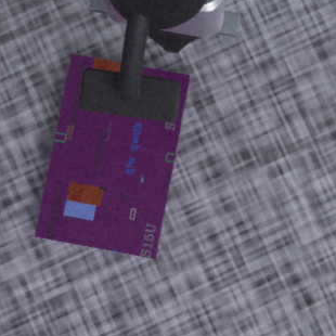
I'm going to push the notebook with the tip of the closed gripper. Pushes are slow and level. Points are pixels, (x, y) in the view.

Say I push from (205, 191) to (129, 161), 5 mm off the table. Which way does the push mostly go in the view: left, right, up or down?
left

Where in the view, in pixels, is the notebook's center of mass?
(113, 156)

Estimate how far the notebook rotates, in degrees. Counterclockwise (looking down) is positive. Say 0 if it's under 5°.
0
